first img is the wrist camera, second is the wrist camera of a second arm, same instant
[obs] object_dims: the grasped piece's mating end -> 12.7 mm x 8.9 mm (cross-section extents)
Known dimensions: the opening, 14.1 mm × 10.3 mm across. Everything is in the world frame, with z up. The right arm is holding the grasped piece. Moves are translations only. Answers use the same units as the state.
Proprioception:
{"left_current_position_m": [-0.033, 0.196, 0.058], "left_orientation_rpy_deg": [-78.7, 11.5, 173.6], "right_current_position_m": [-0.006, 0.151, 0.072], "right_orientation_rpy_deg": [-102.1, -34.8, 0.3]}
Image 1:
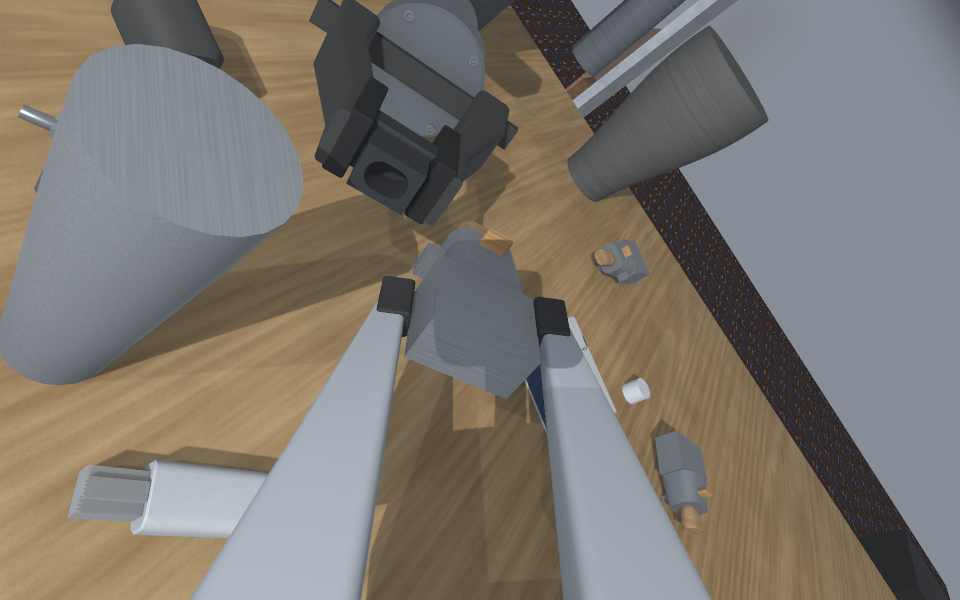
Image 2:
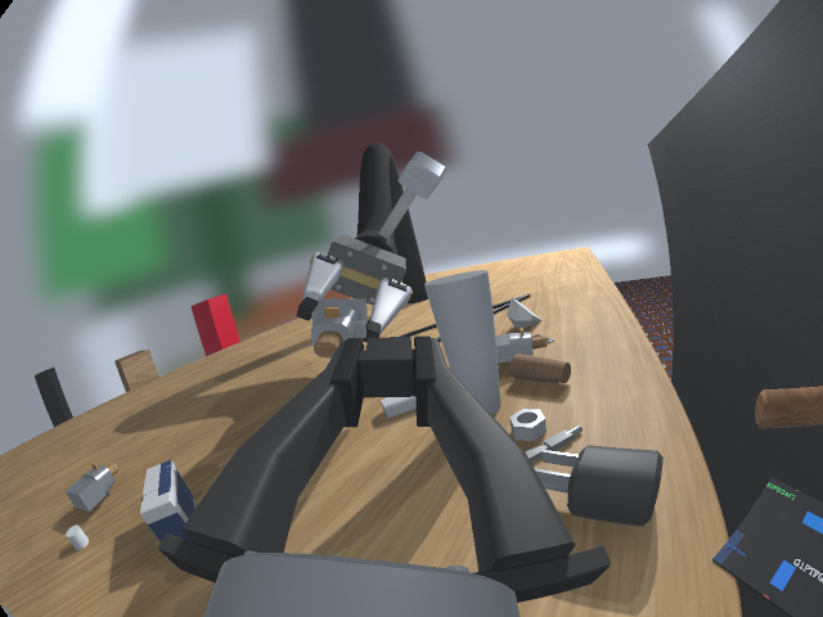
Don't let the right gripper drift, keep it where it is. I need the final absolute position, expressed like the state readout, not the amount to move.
[-0.006, 0.151, 0.072]
